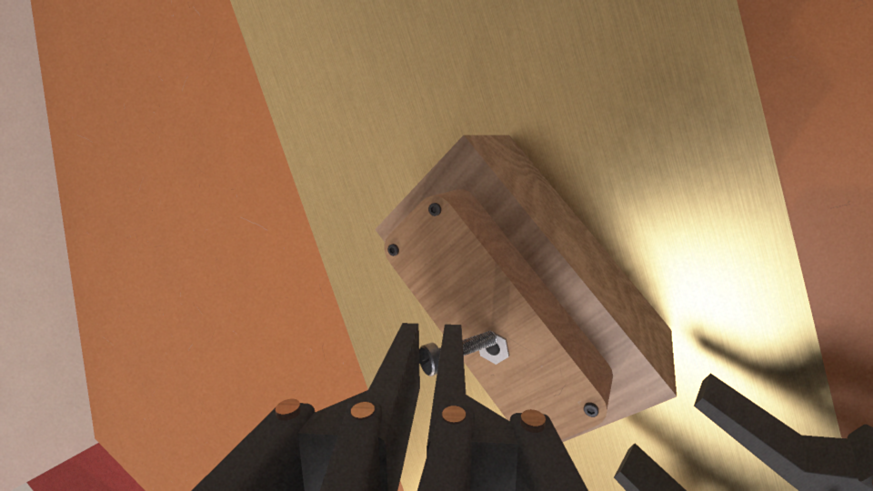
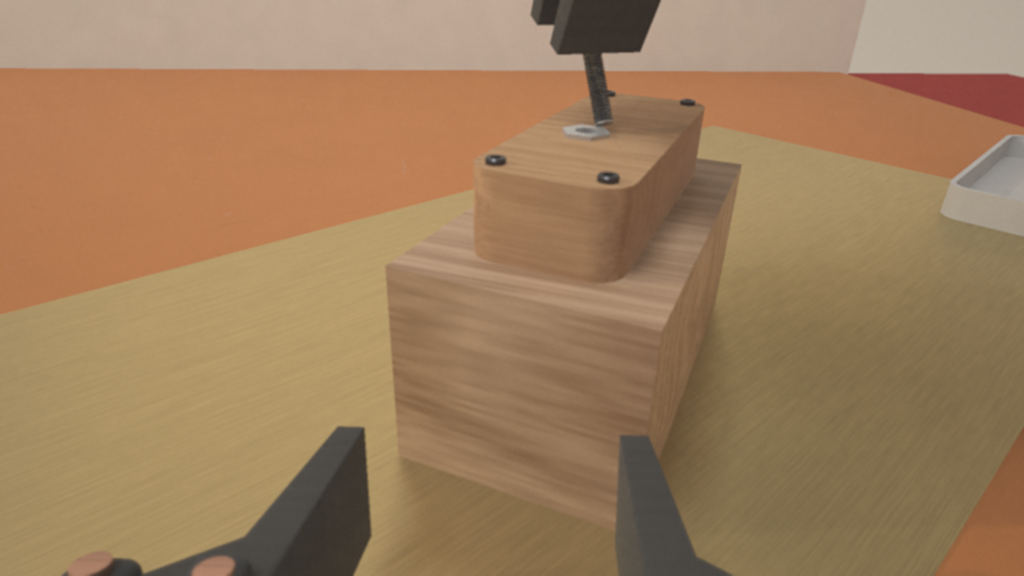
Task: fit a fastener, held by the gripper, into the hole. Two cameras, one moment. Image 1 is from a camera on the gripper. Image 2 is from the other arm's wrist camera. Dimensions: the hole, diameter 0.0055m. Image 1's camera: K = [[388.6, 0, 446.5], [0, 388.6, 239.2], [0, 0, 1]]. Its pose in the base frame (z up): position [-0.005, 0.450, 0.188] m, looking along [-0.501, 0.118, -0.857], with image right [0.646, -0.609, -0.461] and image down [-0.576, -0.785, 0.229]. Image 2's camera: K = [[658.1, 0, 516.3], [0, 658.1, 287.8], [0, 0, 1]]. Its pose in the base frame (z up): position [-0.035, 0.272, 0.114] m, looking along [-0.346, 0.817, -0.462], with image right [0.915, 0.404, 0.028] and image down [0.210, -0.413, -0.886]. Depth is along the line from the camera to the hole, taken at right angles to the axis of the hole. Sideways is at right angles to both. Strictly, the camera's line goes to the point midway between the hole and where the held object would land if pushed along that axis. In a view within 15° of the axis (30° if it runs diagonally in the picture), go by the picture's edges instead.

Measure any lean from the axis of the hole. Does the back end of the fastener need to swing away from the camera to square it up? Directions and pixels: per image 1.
No

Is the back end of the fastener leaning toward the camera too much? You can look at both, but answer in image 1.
No

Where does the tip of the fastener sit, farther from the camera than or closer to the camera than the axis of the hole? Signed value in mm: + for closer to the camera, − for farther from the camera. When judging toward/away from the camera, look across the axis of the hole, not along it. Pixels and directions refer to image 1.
4.2

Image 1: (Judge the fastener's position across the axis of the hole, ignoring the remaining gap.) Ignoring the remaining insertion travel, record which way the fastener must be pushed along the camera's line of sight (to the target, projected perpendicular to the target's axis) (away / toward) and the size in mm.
Away, 4.2 mm

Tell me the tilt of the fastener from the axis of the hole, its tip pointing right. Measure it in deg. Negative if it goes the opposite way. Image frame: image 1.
25.0

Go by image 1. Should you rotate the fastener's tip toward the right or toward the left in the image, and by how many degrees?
Toward the left, 25.0°
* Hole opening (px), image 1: x=492, y=348
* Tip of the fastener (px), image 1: x=492, y=337
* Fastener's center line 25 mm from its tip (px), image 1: x=428, y=360
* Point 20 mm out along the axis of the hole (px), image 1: x=468, y=379
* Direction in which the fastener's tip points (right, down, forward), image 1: [0.84, -0.14, 0.53]
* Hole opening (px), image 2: x=586, y=130
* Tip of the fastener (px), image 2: x=604, y=124
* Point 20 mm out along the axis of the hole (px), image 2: x=592, y=44
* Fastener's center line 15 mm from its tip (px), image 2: x=593, y=64
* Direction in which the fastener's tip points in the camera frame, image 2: [0.17, 0.99, 0.00]
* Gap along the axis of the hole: 1.3 mm
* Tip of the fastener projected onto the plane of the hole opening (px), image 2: x=603, y=129
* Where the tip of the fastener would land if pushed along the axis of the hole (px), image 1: x=493, y=335

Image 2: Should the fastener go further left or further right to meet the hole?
left

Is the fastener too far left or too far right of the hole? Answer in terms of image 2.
right
